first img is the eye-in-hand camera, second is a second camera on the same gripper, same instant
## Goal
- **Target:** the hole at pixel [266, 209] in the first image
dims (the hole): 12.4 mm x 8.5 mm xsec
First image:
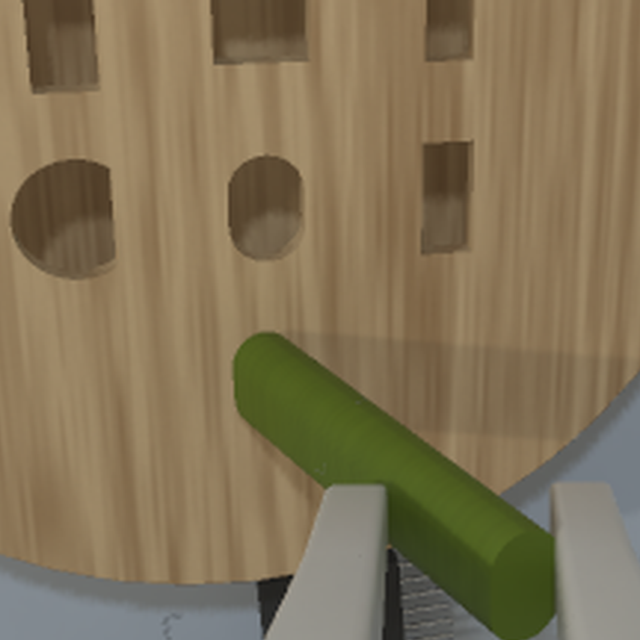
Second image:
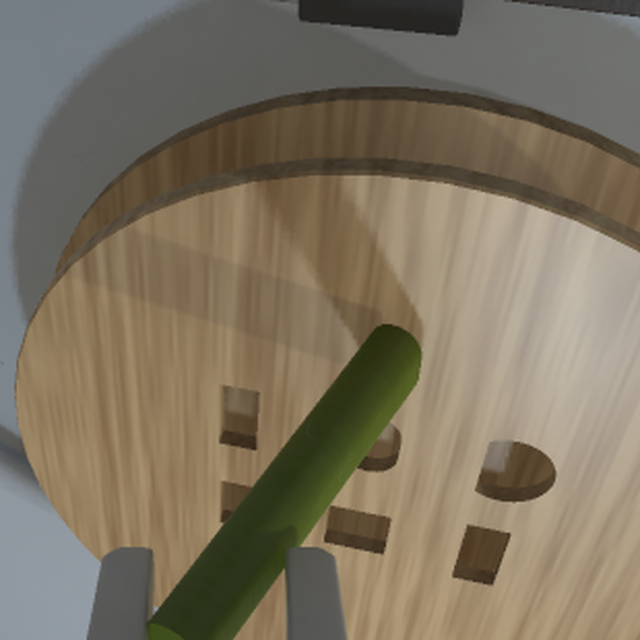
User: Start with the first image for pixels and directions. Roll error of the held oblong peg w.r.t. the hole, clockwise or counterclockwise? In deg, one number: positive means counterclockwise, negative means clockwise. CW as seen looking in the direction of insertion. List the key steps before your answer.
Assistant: Across its tip, its midline runs from x=233, y=386 to x=294, y=370
Matched to the hole, that would run from x=233, y=385 to x=294, y=371
So it's rolled about 2° counterclockwise
So: 2

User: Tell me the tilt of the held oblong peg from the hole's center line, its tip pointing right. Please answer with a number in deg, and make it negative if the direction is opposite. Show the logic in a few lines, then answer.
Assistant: Tip at x=264, y=378
50 mm back along its center line: x=501, y=568
If it were straight, that would be at x=339, y=613
The difference has a component of 169.4 px right
At about 11.08 px/mm, that's 169.4 / 11.08 = 15.3 mm
Its tail end leans asin(15.3 / 50) = 18° that way, so its tip points left
So: -18

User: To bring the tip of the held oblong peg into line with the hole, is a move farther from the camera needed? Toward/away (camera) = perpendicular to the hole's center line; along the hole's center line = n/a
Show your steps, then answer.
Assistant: The first image: tip at x=264, y=378, hole at x=266, y=209
The second image: tip at x=394, y=357, hole at x=371, y=445
Let g be the gap along the axis, d the offset away from the first image's camera, and s the offset to the right in the first image
s ≈ -6.6 mm
In the first image it looks 17.8 mm out along the axis: 0.35 g + 0.93 d + 0.05 s = 17.8
In the second image it looks -12.1 mm out along the axis: 0.76 g - 0.62 d + 0.2 s = -12.1
Solving: g = 1.3 mm, d = 19.0 mm
So: No

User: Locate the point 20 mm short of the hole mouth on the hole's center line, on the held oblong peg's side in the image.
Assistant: x=293, y=275

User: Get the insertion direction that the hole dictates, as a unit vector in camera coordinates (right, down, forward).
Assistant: [-0.25, -0.42, 0.87]

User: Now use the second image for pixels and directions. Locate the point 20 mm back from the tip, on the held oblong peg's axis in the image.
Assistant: x=321, y=456

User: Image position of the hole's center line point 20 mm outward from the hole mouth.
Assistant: x=347, y=551

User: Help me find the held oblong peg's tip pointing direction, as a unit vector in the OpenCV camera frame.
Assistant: [0.52, -0.70, 0.48]

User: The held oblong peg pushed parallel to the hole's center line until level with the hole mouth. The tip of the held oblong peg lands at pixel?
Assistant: x=396, y=350

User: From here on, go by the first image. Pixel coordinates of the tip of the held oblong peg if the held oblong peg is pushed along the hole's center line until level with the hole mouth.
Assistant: x=262, y=373
